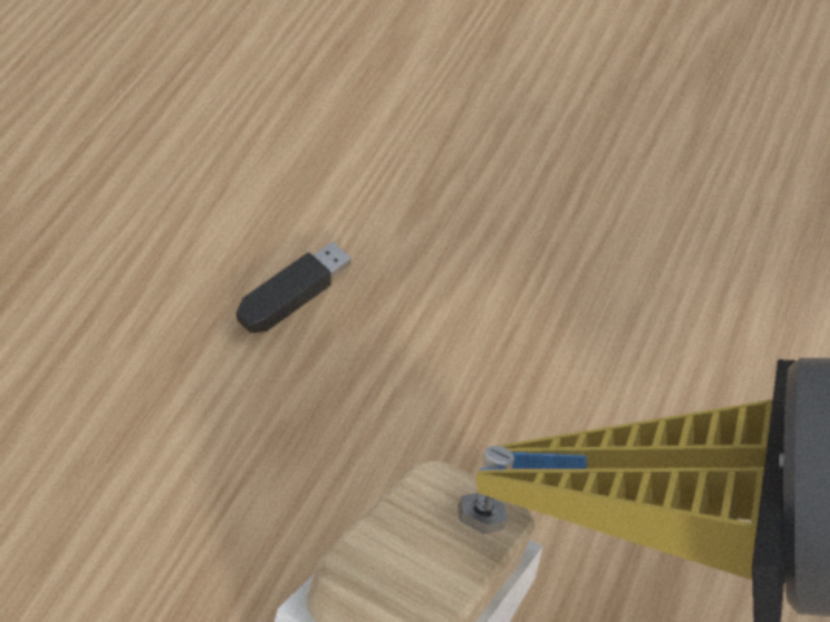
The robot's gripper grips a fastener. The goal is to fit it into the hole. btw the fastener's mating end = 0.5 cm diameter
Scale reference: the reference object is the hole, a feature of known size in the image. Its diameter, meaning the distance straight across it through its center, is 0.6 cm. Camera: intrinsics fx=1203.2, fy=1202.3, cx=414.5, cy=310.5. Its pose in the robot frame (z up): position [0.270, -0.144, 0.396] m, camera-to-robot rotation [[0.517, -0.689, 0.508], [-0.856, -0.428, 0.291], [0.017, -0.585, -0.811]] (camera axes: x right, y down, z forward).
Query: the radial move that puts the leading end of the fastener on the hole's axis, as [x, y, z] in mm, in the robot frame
[-0.4, -0.4, 0.2]

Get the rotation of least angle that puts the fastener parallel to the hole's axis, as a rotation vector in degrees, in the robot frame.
[3, 1, -1]

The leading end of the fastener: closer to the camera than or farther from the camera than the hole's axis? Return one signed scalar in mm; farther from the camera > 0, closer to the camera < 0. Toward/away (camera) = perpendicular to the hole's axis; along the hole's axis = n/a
1

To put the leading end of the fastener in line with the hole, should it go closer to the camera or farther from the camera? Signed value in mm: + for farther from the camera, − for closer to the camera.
-1

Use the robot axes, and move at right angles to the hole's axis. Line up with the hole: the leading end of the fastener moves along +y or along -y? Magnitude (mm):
0 mm

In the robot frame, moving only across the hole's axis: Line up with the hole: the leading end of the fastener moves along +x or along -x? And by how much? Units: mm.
0 mm

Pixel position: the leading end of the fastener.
(483, 506)

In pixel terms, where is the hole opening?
(484, 508)

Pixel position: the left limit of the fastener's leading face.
(476, 503)

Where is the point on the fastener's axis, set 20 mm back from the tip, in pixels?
(499, 455)

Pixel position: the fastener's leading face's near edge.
(482, 510)

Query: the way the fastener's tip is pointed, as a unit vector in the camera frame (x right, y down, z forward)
[-0.22, 0.86, 0.46]

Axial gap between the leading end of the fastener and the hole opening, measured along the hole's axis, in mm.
0 mm

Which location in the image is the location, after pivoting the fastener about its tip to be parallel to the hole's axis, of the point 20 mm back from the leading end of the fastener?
(502, 456)
